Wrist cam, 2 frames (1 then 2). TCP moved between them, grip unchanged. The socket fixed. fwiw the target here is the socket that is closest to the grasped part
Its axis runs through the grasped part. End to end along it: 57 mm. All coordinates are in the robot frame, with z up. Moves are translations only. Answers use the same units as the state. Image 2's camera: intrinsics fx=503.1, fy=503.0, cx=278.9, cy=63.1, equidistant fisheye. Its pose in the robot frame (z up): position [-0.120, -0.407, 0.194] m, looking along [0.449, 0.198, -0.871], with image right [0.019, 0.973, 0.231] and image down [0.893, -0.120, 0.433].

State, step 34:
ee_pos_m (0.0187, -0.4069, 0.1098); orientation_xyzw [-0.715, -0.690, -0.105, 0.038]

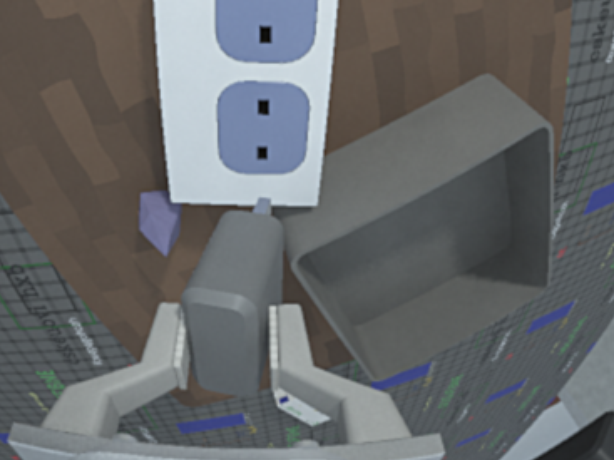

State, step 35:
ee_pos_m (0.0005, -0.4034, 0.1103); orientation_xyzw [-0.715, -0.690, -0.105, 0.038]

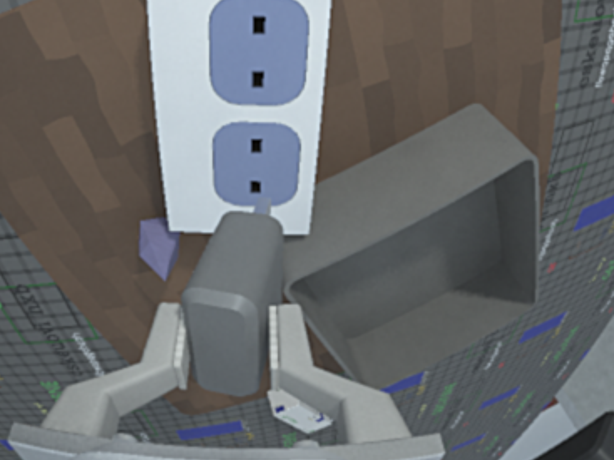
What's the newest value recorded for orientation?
[-0.715, -0.690, -0.105, 0.038]
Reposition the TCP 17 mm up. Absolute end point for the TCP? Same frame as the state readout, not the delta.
(0.0005, -0.4034, 0.1273)
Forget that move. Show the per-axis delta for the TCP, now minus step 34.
(-0.0182, 0.0035, 0.0005)
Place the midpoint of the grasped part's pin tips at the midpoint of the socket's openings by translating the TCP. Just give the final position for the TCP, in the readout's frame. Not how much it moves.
(0.0062, -0.3983, 0.0674)
